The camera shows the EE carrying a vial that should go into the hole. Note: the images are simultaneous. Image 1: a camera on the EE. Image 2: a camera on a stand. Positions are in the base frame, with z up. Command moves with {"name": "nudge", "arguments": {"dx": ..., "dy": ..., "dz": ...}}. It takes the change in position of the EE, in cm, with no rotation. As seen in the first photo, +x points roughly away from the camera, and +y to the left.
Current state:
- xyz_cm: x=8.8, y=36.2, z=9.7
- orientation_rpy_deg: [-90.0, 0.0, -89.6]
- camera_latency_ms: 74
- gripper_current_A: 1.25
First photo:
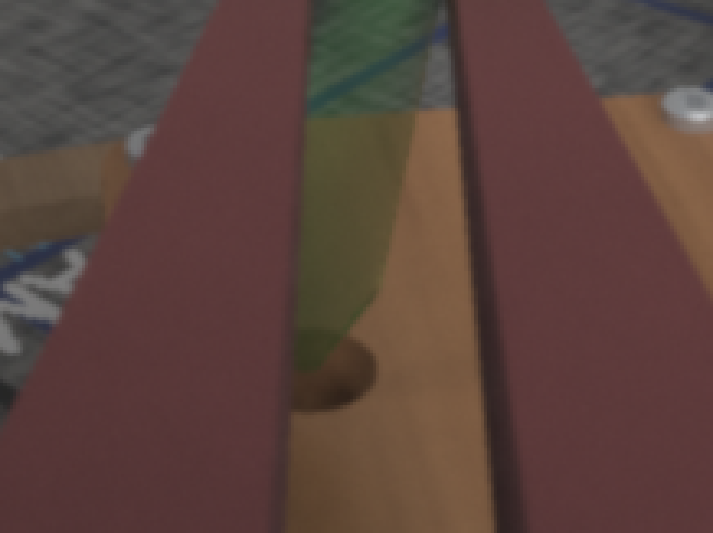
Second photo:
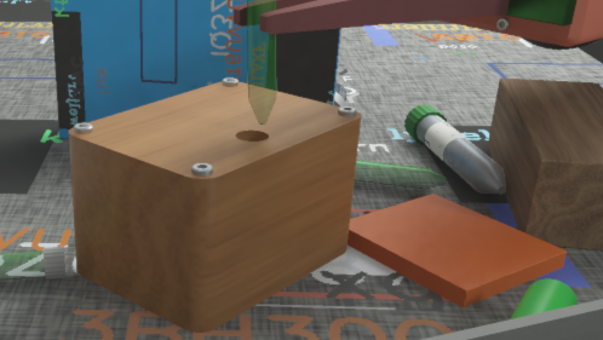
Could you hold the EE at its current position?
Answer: {"name": "nudge", "arguments": {"dx": 0.0, "dy": 0.0, "dz": 0.0}}
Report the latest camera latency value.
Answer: 74 ms
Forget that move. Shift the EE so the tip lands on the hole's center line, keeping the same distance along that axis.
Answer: {"name": "nudge", "arguments": {"dx": 0.4, "dy": 0.0, "dz": 0.0}}
